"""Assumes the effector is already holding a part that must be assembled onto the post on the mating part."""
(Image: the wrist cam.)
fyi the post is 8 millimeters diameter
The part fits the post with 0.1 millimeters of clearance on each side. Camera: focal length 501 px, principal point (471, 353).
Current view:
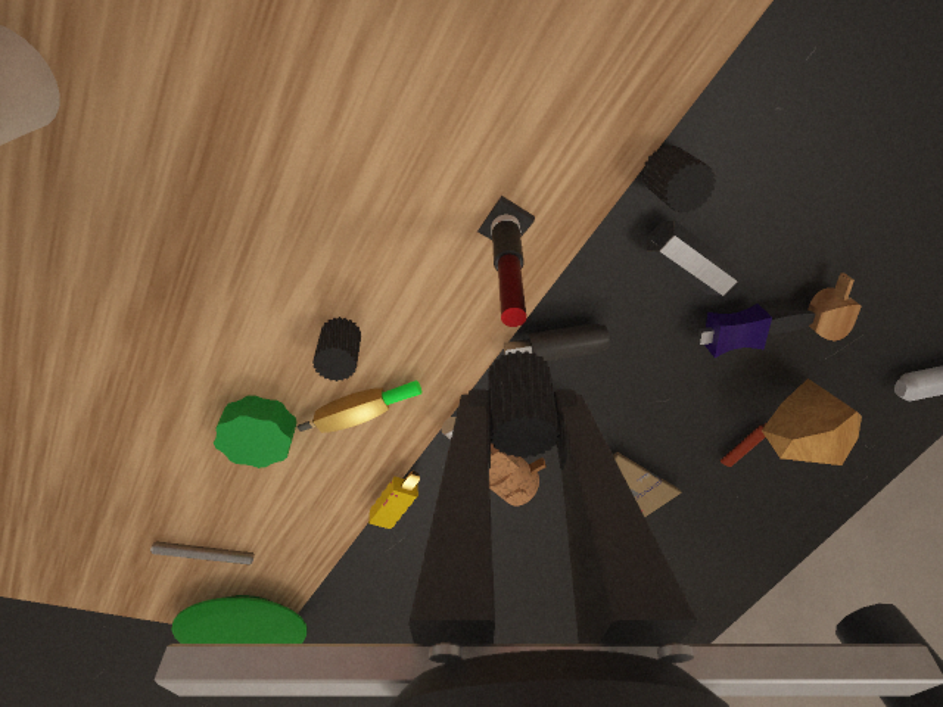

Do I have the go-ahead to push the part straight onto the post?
Yes. It's lined up and straight, so slide it straight on.
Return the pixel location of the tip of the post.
(513, 317)
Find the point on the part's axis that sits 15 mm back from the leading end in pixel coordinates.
(522, 415)
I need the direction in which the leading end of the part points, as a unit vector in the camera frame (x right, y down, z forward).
[0.00, -0.70, 0.71]
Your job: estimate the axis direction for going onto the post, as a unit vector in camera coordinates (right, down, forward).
[0.00, -0.70, 0.71]
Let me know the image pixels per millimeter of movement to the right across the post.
3.2
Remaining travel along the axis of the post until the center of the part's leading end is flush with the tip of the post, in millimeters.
23.5 mm
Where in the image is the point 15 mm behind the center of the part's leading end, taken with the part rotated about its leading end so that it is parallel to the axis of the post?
(522, 415)
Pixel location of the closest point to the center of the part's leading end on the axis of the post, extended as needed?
(518, 372)
